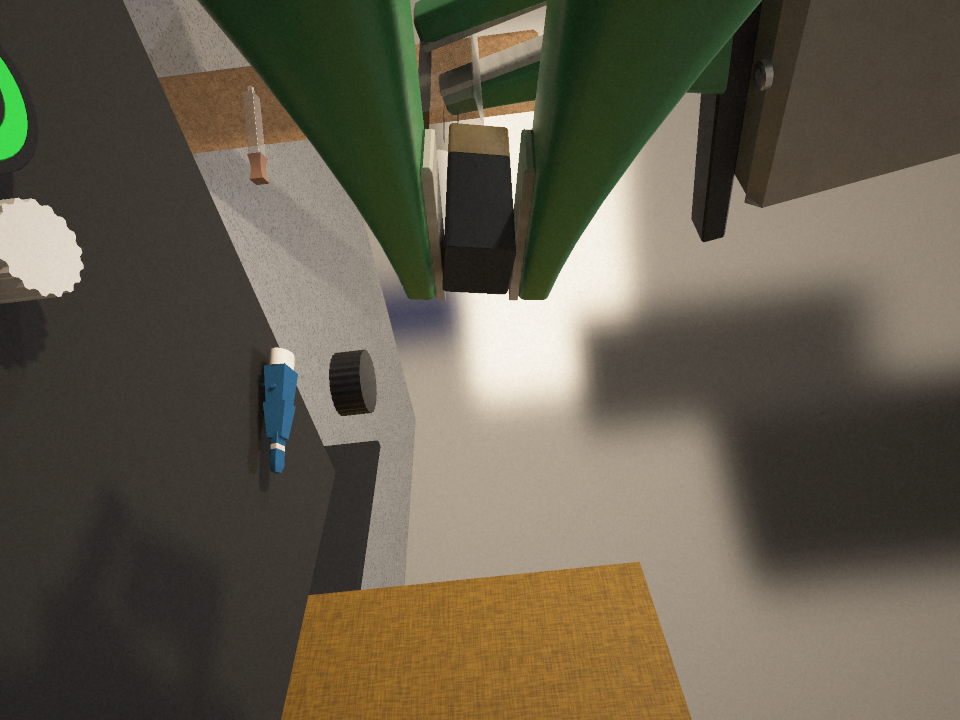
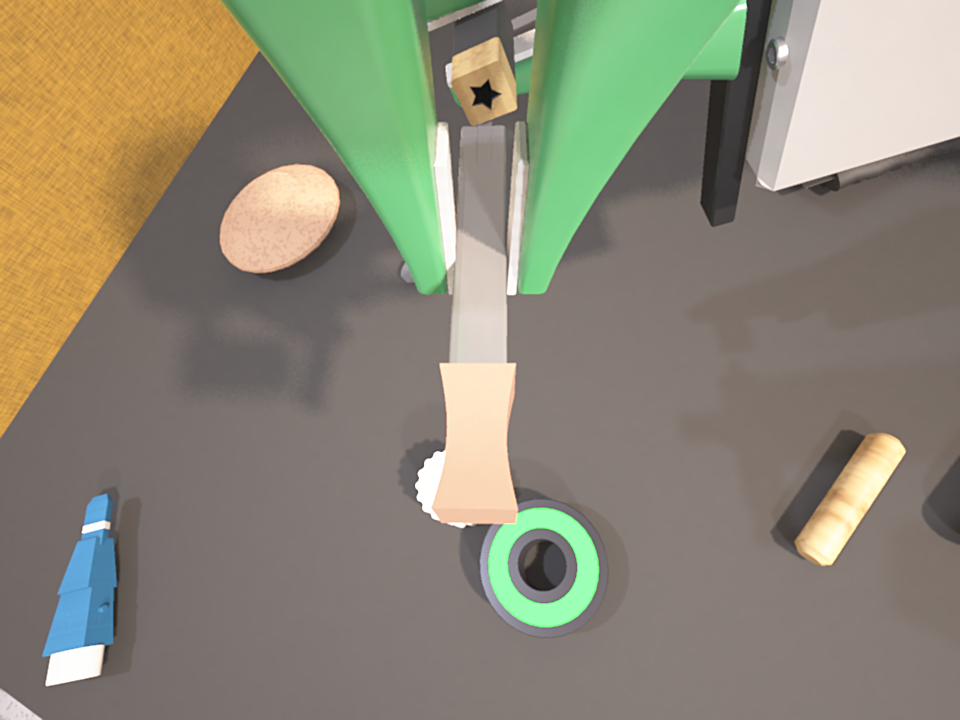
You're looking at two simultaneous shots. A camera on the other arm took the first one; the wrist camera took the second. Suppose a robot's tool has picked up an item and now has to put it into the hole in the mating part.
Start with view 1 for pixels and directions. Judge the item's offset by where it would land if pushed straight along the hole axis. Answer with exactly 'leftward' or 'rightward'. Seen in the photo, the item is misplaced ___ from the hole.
leftward
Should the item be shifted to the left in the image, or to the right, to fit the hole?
It should be shifted to the right.
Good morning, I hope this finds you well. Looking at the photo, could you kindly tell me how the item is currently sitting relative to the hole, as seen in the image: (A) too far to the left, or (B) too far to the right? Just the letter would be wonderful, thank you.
A
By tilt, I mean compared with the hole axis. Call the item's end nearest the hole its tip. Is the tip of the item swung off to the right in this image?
Yes.
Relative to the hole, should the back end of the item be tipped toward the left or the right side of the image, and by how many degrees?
Toward the right side, 2 degrees
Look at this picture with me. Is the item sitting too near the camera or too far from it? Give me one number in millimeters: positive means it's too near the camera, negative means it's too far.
-1.3 mm
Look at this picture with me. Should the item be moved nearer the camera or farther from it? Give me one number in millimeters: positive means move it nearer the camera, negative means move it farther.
+1.3 mm
